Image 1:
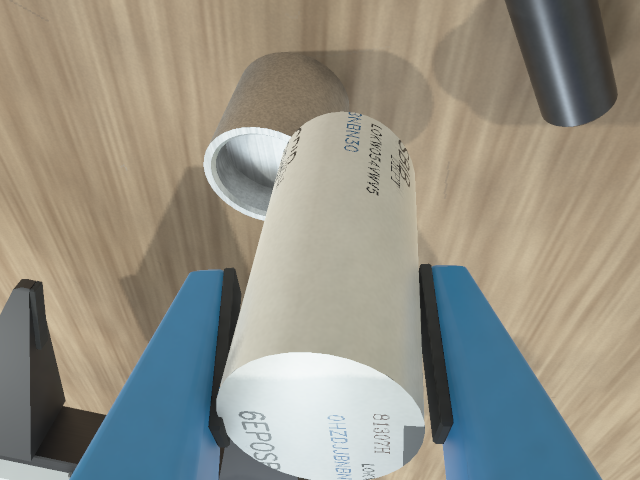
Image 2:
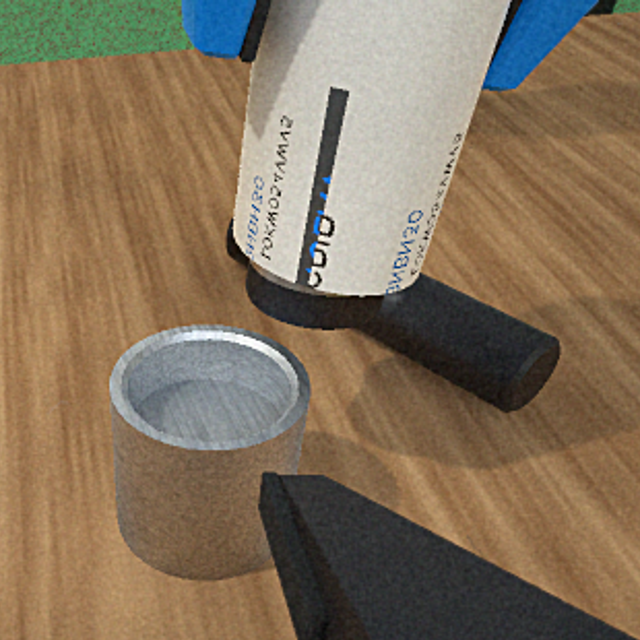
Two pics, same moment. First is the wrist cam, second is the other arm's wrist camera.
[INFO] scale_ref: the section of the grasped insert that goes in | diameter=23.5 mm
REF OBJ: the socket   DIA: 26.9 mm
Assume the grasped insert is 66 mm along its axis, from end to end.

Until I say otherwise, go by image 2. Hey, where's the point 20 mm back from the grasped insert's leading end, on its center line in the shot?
(337, 181)
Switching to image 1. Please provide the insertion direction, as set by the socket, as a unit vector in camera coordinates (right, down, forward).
[0.19, -0.75, 0.64]
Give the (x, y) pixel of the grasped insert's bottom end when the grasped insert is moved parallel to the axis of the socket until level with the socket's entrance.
(352, 145)
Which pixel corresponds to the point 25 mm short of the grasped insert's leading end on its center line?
(341, 234)
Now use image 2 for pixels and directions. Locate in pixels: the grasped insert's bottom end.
(311, 297)
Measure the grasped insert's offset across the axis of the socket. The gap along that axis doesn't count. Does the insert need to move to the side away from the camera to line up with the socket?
No
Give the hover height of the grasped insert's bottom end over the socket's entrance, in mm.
4
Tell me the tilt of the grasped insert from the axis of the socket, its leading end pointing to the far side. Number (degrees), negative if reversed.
-5
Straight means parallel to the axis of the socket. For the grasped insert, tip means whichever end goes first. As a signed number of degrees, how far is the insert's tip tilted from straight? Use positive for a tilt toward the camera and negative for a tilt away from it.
+5°
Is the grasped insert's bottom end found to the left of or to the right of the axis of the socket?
Right
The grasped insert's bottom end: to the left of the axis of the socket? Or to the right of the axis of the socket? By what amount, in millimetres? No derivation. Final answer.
15 mm right
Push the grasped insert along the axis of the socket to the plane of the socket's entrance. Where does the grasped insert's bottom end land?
(308, 316)
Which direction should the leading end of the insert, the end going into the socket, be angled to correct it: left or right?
right
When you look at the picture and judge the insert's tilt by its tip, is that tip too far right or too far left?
The tip is too far left.
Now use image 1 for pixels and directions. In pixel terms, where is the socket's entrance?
(265, 178)
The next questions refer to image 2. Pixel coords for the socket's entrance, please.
(209, 382)
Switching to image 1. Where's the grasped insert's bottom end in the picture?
(349, 156)
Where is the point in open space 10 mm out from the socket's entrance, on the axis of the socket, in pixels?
(255, 206)
